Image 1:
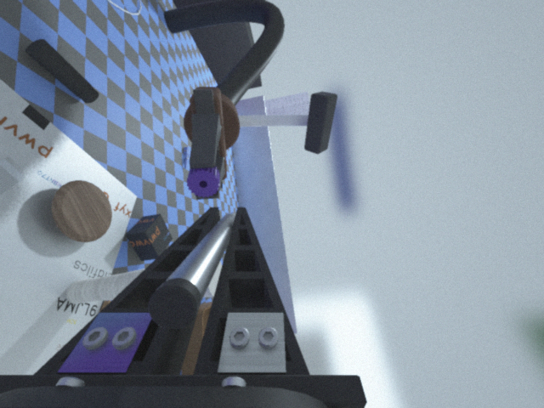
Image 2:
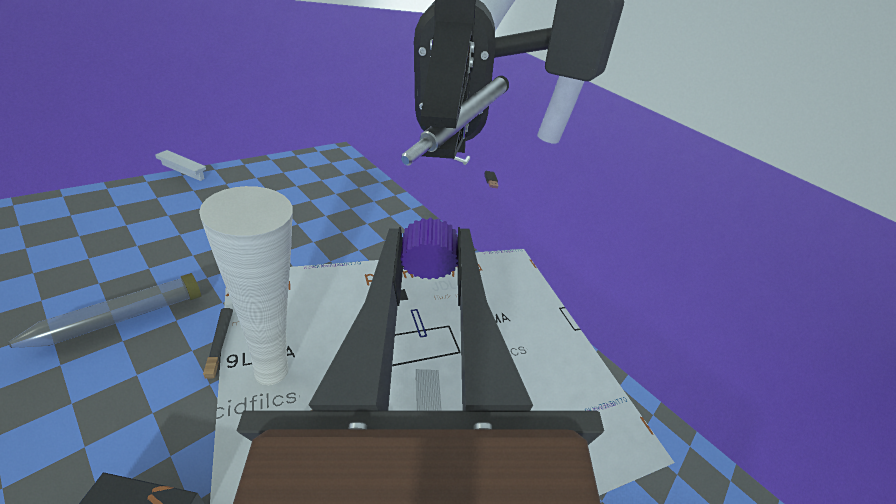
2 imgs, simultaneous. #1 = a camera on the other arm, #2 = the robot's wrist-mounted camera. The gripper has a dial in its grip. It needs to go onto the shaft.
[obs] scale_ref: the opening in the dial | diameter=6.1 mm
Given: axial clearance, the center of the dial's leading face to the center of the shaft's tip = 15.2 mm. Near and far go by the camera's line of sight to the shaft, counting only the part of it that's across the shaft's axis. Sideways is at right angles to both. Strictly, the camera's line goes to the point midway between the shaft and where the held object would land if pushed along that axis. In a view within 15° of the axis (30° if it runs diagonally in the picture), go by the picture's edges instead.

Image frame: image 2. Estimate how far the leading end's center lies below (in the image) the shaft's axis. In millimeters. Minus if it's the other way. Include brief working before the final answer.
Leading end at [430, 237], shaft at [405, 160]
Gap along the axis ≈ 15.2 mm
Pushed straight on, it lands at [447, 218]
Its miss has a component of 71.0 px down in the image
Scale that way ≈ 2.27 px/mm
Offset = 71.0 / 2.27 = 31.3 mm
Answer: +31.3
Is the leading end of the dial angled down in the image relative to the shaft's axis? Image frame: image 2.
no
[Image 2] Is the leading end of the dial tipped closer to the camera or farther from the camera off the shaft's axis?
farther
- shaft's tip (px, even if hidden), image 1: [233, 215]
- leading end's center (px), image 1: [203, 184]
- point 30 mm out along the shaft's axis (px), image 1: [238, 209]
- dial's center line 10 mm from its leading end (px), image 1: [204, 177]
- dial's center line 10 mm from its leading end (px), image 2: [429, 255]
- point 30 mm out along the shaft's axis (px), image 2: [362, 194]
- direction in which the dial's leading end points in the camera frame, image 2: [0.00, -0.77, 0.64]
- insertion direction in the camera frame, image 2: [0.48, -0.59, 0.65]
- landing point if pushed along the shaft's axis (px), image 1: [197, 185]
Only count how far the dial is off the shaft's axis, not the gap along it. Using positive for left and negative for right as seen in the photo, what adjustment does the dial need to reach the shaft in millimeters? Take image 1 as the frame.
-23.8 mm
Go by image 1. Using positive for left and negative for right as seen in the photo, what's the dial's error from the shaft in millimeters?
+23.8 mm
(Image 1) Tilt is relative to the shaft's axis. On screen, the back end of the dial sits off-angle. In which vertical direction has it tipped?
Up
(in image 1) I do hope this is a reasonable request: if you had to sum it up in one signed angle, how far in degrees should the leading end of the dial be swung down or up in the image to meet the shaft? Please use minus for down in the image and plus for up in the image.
+28°
